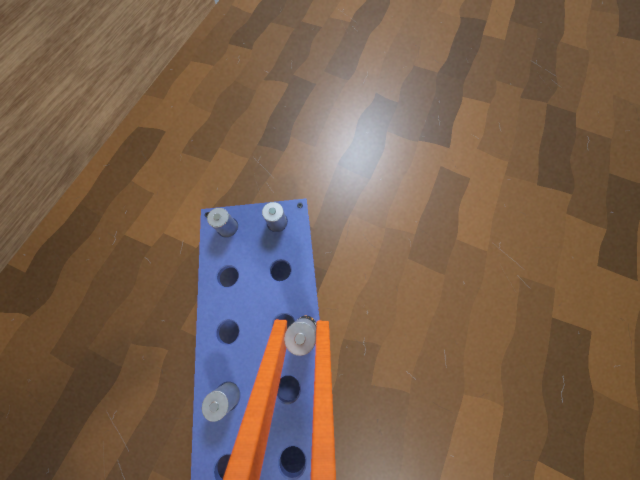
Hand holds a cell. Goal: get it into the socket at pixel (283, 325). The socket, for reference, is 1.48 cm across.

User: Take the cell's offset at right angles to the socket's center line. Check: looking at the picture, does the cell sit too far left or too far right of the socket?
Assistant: Too far right
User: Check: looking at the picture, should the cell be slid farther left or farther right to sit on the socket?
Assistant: Farther left
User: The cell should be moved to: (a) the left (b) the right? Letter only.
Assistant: a
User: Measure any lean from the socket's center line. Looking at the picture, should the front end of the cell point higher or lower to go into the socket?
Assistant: lower
